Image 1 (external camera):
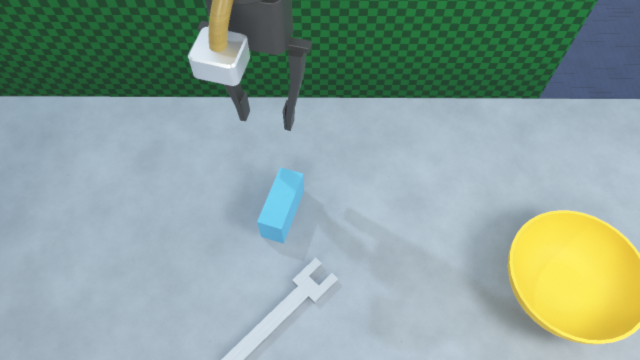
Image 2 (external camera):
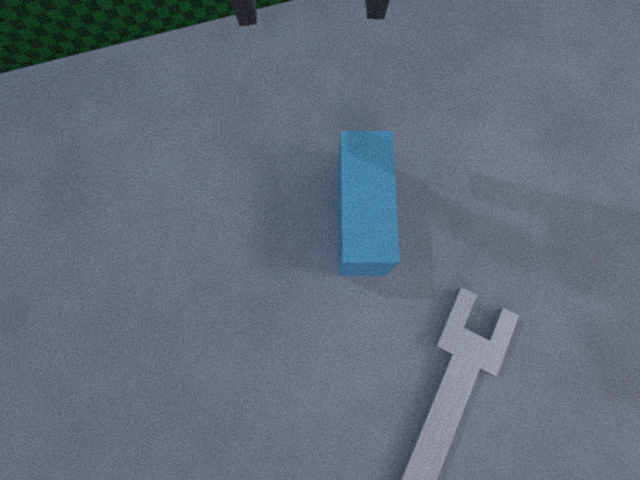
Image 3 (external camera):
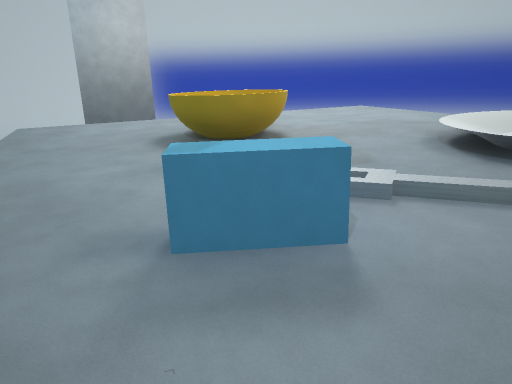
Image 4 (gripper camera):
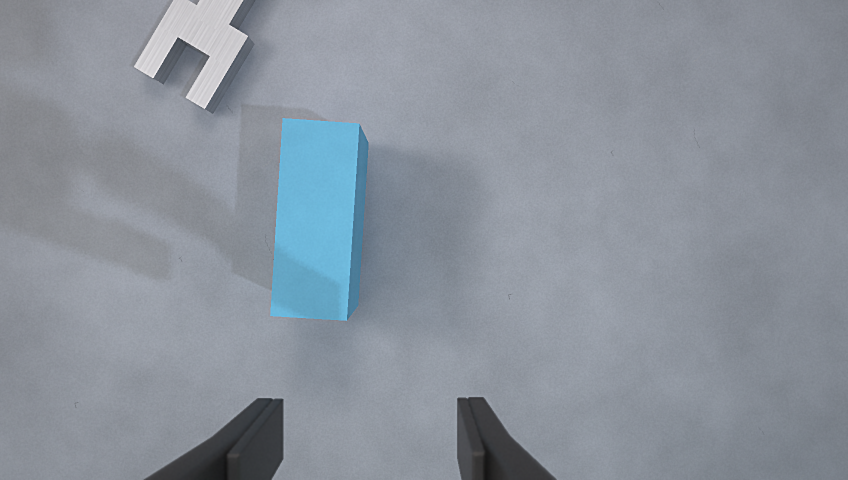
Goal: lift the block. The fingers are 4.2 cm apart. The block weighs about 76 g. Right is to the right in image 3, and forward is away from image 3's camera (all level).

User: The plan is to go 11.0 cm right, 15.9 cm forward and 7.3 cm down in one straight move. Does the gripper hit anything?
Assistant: No.
